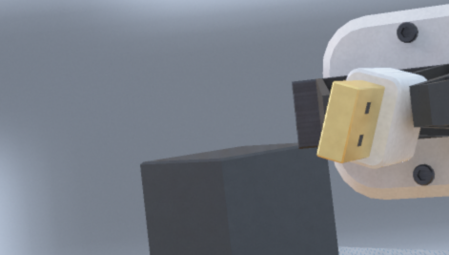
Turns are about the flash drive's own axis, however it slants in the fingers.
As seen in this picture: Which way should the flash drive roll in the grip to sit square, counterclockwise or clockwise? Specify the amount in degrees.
Counterclockwise, 20°
